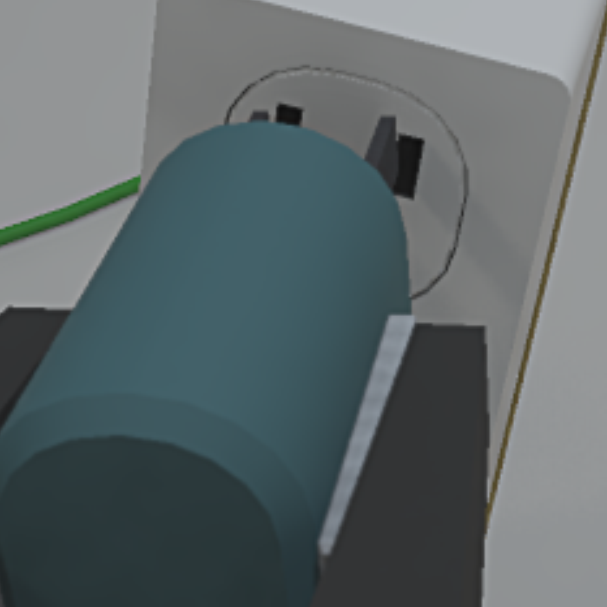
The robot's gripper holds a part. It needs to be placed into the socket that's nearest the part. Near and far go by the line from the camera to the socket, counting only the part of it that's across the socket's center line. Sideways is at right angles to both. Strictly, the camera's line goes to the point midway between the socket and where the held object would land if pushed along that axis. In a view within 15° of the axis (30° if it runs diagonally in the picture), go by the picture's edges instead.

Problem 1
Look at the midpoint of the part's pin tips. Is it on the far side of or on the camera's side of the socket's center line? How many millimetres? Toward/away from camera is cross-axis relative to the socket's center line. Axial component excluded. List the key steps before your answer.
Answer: Tip at (331, 181), socket at (339, 192)
Gap along the axis ≈ 1.8 mm
Pushed straight in, it lands at (336, 172)
Its miss has a component of 16.8 px towards the camera
Scale that way ≈ 7.98 px/mm
Offset = 16.8 / 7.98 = 2.1 mm
Answer: Camera's side, 2.1 mm

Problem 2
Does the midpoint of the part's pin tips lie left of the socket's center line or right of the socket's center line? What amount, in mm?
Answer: Left, 1.3 mm

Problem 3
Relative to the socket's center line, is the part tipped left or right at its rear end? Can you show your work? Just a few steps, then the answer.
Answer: Tip at (331, 181)
50 mm back along its center line: (188, 533)
If it were straight, that would be at (144, 515)
The difference has a component of 46.9 px right
At about 13.4 px/mm, that's 46.9 / 13.4 = 3.5 mm
Its rear end leans asin(3.5 / 50) = 4° that way, so its tip points left
Answer: Right

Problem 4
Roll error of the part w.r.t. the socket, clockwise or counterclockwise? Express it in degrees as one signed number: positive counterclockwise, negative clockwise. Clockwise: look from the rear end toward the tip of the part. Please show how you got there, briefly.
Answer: Across its tip, its midline runs from (262, 178) to (400, 184)
Matched to the socket, that would run from (262, 166) to (400, 195)
So it's rolled about 12° counterclockwise
Answer: 12
